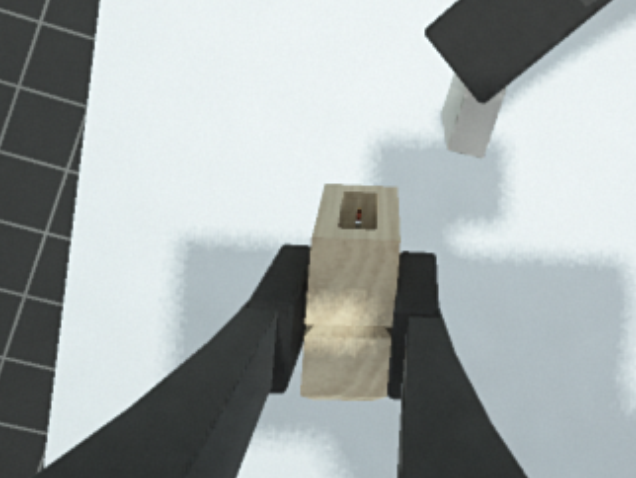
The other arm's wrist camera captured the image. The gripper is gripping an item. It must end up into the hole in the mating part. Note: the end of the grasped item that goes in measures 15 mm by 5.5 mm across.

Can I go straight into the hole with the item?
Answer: Not yet. Swing the item's tail end 12° left and 5° to the far side, pivoting on its tip. Shift the item 14 mm left and 4 mm to the far side. Then guide it straight in.

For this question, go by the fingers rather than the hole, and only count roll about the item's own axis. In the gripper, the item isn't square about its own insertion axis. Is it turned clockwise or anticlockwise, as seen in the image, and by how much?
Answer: anticlockwise, 22°
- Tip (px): (460, 135)
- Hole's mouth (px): (359, 209)
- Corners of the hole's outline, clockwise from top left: (343, 191), (378, 192), (377, 230), (337, 228)
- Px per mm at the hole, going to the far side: 2.5
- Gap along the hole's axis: 14 mm
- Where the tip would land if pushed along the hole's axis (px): (452, 226)
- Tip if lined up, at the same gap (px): (366, 121)
